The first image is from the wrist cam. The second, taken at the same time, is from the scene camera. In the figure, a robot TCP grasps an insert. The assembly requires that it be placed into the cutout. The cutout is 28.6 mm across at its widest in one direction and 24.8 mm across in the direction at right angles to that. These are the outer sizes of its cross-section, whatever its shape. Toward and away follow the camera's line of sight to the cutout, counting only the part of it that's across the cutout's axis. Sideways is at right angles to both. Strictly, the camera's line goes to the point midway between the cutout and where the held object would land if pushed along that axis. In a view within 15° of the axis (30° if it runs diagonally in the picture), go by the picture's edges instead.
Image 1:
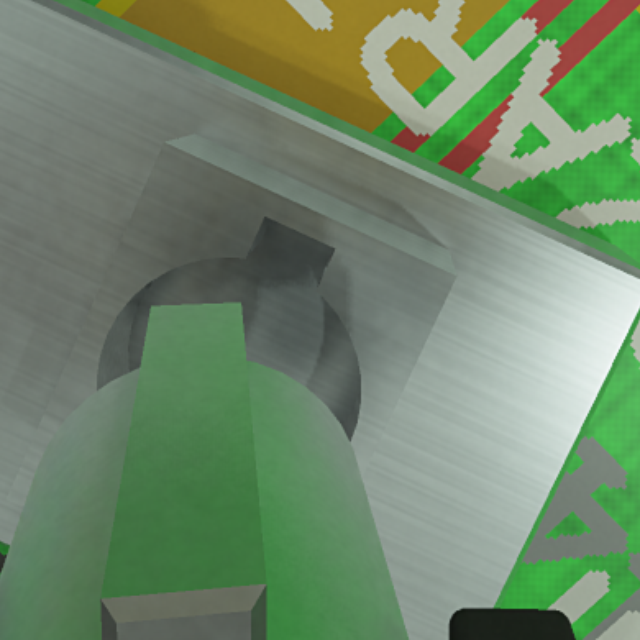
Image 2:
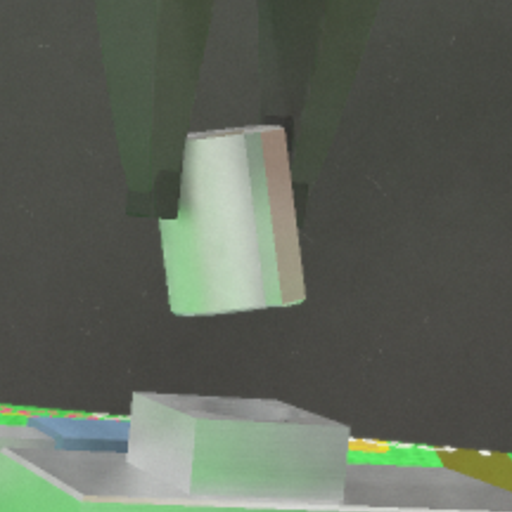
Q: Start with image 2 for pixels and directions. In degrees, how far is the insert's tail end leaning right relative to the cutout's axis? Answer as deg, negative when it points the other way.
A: -13
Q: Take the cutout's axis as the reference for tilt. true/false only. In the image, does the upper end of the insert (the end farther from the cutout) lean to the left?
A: true
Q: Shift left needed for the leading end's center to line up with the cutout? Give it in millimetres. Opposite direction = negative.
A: -2.6
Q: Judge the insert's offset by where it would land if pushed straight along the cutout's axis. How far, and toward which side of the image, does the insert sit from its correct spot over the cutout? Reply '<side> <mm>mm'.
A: left 2.6mm
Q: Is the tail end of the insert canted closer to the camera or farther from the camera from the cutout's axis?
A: Closer
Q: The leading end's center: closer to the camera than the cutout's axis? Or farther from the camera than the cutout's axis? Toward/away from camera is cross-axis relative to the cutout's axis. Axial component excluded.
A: Farther
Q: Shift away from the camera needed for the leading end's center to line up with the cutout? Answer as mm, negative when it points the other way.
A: -0.9
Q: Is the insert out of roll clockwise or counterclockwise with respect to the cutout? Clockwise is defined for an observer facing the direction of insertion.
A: Counterclockwise
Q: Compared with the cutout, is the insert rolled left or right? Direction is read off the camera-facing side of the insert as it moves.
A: Right
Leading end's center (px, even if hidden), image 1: [200, 505]
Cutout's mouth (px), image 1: [228, 389]
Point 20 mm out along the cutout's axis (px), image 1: [180, 477]
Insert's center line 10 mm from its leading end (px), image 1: [198, 591]
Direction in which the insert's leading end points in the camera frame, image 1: [-0.17, -0.19, 0.97]
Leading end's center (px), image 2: [234, 305]
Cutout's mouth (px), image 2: [238, 408]
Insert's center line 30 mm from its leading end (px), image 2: [214, 146]
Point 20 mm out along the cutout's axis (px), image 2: [248, 302]
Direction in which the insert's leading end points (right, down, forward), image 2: [0.12, 0.99, 0.05]
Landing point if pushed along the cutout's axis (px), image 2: [224, 407]
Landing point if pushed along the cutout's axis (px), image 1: [241, 414]
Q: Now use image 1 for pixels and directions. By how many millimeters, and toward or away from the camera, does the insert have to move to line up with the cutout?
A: 1.6 mm toward the camera.
